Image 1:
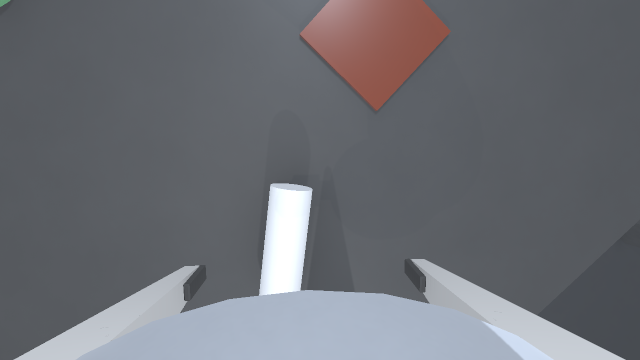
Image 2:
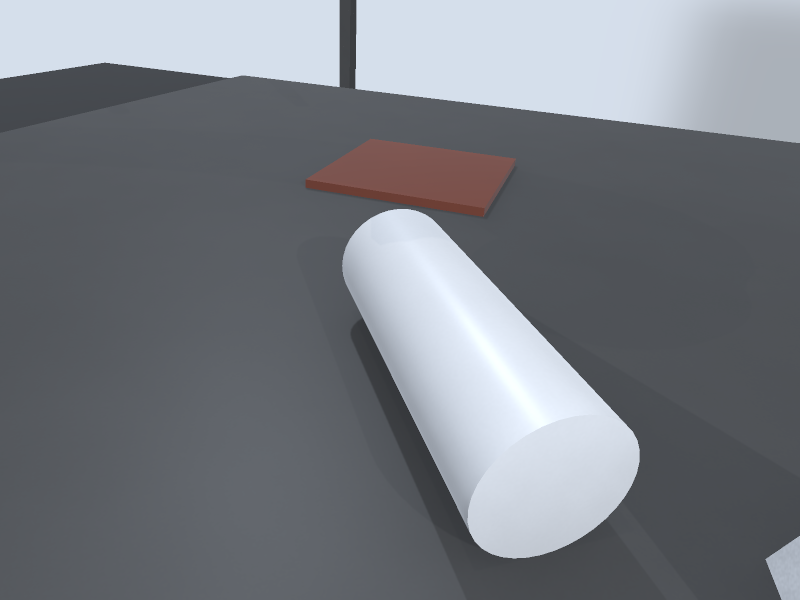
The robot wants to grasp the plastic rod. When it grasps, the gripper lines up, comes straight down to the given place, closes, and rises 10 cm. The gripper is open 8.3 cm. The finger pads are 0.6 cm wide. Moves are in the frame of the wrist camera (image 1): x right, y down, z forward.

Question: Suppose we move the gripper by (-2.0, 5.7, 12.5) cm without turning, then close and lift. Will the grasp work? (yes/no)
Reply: yes

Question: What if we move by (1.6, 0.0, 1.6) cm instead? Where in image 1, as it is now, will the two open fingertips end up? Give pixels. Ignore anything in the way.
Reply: (255, 260) and (428, 255)

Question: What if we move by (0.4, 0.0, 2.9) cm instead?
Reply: (237, 253) and (395, 248)
